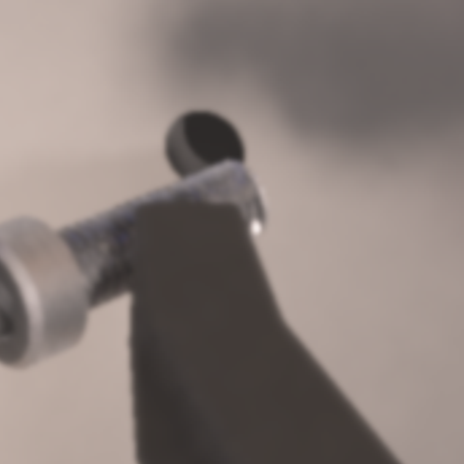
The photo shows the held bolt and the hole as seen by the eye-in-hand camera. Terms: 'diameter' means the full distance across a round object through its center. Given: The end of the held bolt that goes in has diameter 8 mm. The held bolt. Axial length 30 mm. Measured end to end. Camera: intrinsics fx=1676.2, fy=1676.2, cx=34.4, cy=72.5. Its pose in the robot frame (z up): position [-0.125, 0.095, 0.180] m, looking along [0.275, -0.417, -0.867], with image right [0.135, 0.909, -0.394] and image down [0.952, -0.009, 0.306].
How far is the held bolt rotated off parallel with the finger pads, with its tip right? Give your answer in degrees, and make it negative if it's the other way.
50
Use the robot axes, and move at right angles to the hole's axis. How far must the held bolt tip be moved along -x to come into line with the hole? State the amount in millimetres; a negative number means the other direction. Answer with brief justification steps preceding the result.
Move right ≈ -7.7 mm, along [0.15, 0.99, 0.00]
Move toward the bottom of the picture ≈ 0.8 mm, along [0.99, -0.15, 0.00]
x: -7.7 × 0.15 + 0.8 × 0.99 = -0.4 mm
So: 0.4
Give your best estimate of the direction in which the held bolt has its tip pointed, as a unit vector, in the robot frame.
[0.02, 0.47, -0.88]
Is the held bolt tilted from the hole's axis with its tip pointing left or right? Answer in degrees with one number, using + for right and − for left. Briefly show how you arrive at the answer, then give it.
Tip at (241, 199)
20 mm back along its center line: (83, 265)
If it were straight, that would be at (174, 285)
The difference has a component of 102.2 px left
At about 10.9 px/mm, that's 102.2 / 10.9 = 9.4 mm
Its back end leans asin(9.4 / 20) = 28° that way, so its tip points right
So: 28
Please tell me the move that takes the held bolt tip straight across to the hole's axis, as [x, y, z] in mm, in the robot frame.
[-0.4, -7.7, 0.0]
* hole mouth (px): (204, 150)
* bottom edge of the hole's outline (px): (203, 189)
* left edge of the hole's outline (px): (164, 144)
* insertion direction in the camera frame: [0.39, -0.31, 0.87]
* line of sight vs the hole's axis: 28°
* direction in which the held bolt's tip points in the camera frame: [0.78, -0.25, 0.57]
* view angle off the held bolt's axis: 50°
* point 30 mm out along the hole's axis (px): (101, 266)
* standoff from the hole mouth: 12.4 mm
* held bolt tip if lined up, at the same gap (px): (165, 194)
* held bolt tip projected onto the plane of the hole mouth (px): (276, 154)
